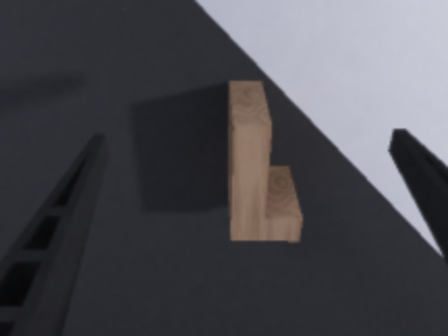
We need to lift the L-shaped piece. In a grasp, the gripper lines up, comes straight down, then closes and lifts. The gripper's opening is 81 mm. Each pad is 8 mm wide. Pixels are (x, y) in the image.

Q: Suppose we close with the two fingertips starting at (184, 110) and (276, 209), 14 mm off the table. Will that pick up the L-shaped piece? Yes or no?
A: No
